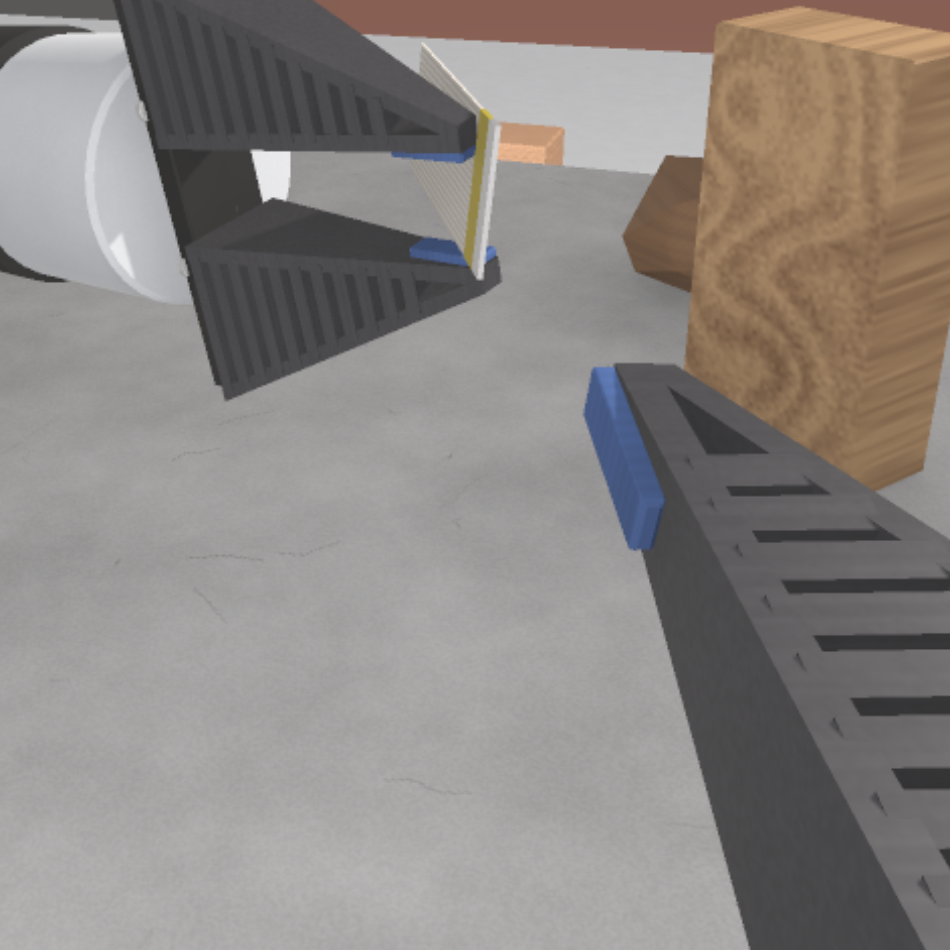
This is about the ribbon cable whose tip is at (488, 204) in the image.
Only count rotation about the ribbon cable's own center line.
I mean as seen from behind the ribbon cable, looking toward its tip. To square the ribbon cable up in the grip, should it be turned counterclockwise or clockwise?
clockwise
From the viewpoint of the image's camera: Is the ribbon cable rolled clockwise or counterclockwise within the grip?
clockwise
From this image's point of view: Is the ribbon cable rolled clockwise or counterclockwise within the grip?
clockwise
